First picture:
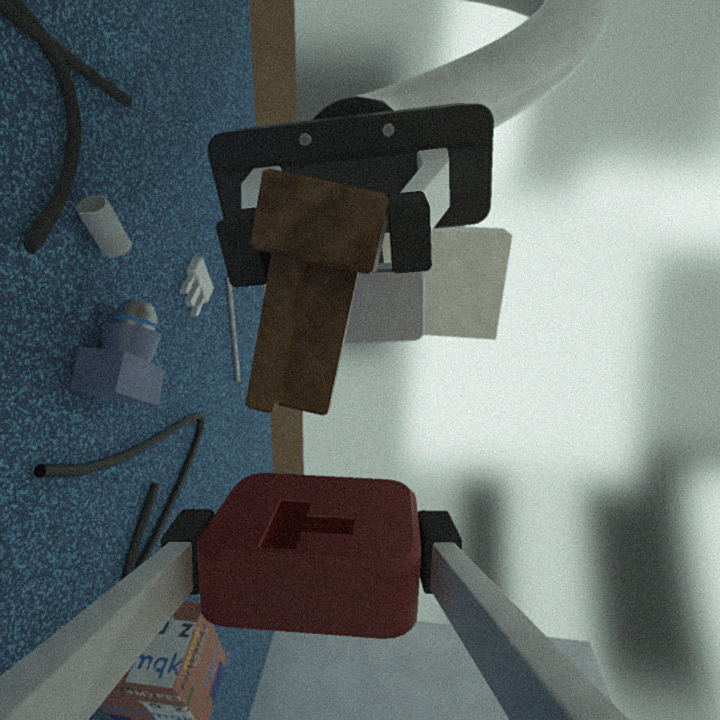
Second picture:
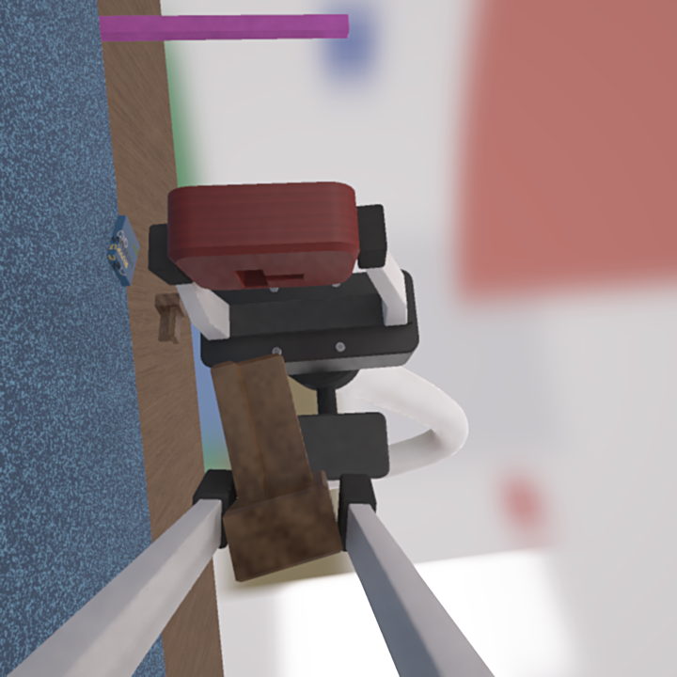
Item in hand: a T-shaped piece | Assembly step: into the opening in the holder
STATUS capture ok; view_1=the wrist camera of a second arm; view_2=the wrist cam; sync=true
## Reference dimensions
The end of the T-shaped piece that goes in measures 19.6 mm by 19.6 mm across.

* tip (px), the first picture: (292, 406)
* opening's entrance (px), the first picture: (311, 523)
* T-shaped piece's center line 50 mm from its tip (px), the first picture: (329, 214)
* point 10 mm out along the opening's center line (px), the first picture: (311, 487)
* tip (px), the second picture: (249, 360)
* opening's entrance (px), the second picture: (271, 278)
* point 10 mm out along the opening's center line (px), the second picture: (273, 308)
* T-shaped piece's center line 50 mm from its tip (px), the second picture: (288, 530)
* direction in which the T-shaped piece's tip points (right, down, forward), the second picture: [-0.25, -0.96, 0.15]
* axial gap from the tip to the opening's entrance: 27.7 mm
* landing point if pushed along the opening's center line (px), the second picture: (246, 271)
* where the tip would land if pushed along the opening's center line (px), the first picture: (293, 501)
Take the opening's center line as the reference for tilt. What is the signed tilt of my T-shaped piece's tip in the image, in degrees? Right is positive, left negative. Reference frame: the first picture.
-11°
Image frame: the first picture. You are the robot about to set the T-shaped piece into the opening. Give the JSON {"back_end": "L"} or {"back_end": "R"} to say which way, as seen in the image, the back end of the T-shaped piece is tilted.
{"back_end": "R"}
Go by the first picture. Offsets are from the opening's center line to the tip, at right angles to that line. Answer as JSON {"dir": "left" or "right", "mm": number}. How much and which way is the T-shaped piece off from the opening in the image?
{"dir": "left", "mm": 4.9}
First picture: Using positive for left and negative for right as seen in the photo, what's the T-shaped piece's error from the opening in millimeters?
+4.9 mm
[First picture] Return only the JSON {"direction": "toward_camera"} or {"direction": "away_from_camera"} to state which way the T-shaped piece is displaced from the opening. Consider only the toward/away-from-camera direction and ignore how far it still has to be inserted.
{"direction": "away_from_camera"}
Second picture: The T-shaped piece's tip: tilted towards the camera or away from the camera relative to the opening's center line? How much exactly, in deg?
away, 3°
